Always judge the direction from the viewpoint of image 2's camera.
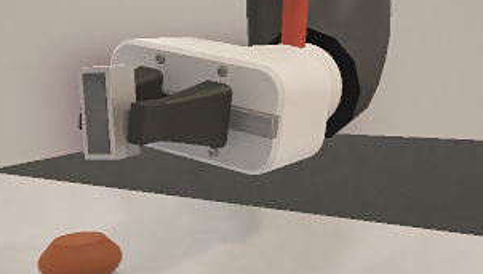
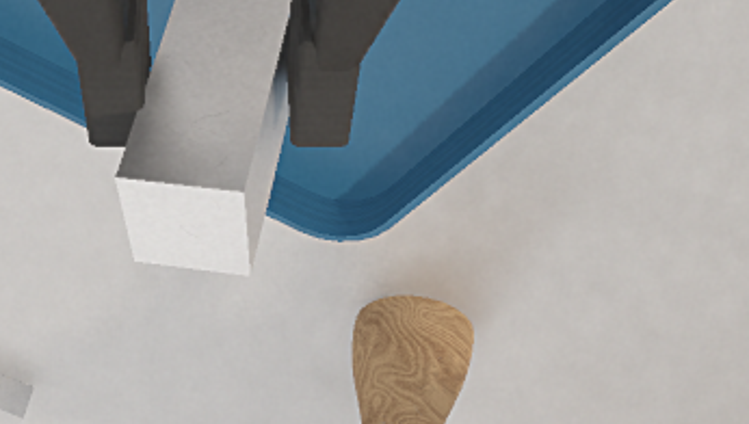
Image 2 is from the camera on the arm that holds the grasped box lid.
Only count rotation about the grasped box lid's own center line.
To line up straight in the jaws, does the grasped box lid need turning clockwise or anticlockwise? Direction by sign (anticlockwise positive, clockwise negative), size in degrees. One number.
12
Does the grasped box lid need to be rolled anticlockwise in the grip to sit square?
Yes
